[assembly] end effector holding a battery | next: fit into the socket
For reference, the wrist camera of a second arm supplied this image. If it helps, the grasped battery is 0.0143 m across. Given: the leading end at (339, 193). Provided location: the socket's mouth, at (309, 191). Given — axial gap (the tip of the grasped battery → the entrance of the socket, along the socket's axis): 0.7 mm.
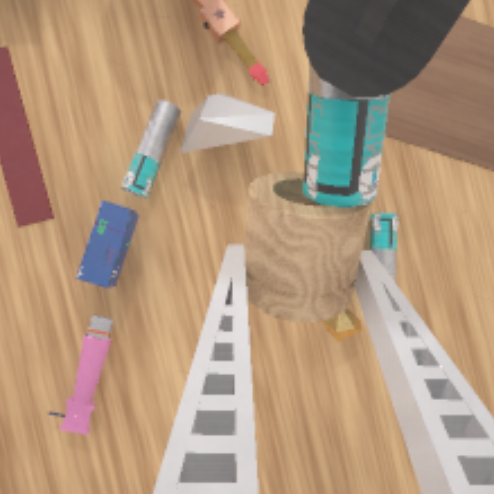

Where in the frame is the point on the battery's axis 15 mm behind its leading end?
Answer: (346, 117)
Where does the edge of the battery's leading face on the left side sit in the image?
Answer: (303, 191)
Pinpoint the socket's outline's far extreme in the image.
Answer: (312, 179)
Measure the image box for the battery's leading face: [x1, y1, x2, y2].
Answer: [303, 180, 375, 208]
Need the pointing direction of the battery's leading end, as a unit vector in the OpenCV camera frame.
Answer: [0.02, 0.87, 0.50]
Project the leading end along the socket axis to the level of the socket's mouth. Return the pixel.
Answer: (338, 196)
